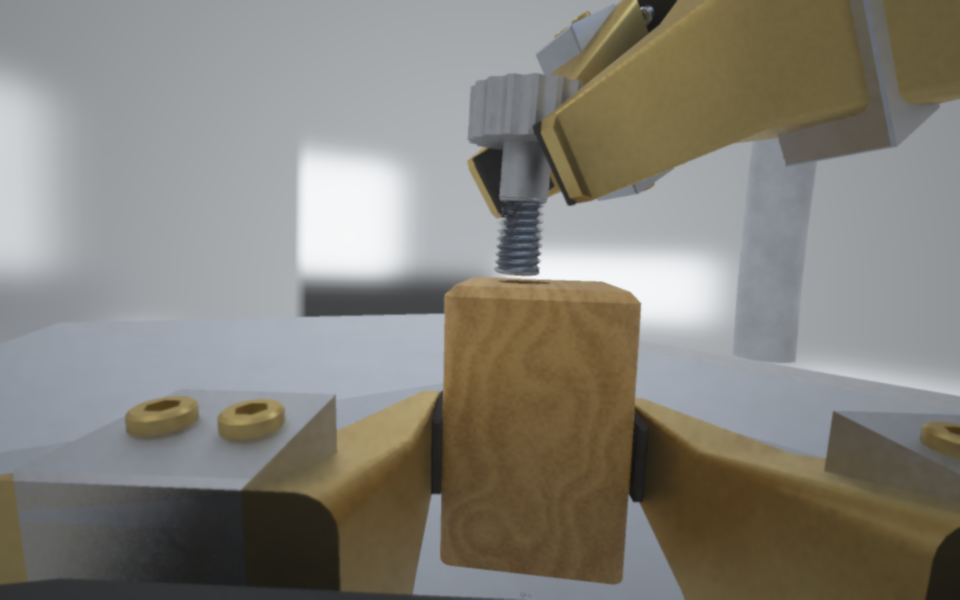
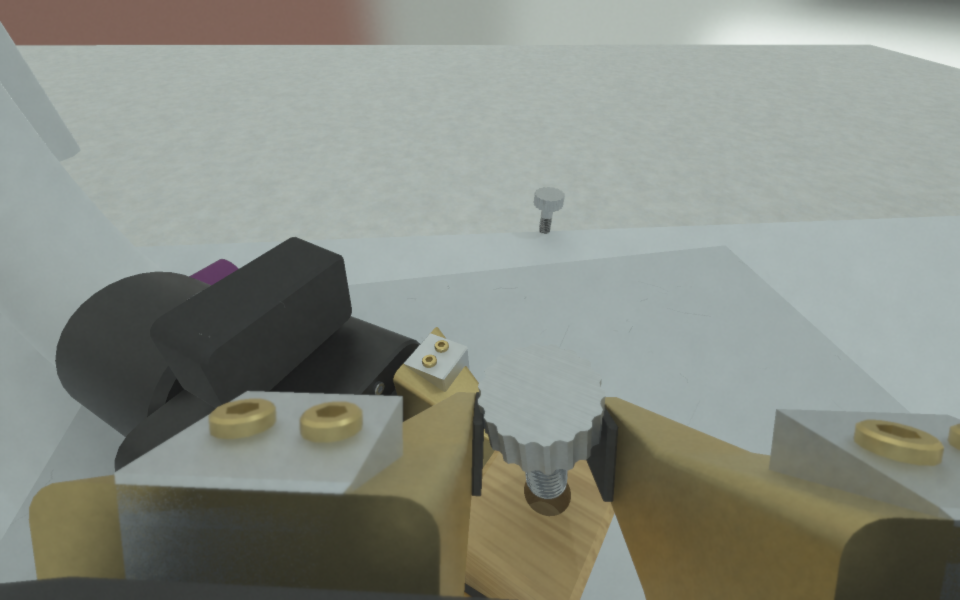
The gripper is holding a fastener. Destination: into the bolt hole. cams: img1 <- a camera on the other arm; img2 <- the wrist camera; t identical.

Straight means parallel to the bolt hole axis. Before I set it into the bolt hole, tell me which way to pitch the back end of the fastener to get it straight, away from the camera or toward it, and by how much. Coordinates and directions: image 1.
Away from the camera by 6°
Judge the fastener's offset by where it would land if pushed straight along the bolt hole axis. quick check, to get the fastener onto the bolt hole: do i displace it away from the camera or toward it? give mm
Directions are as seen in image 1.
away from the camera, 1.1 mm
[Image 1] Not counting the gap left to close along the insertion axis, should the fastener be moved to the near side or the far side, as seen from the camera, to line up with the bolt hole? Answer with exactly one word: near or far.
far
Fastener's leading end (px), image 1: [516, 272]
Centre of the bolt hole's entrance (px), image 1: [524, 282]
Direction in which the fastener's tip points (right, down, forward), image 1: [-0.07, 0.98, 0.21]
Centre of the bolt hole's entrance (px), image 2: [547, 491]
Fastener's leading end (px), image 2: [546, 479]
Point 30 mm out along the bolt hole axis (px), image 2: [559, 420]
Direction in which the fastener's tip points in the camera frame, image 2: [0.14, 0.77, 0.62]
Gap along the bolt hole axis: 2.0 mm
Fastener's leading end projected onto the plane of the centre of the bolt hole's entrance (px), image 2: [546, 483]
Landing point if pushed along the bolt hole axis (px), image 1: [516, 282]
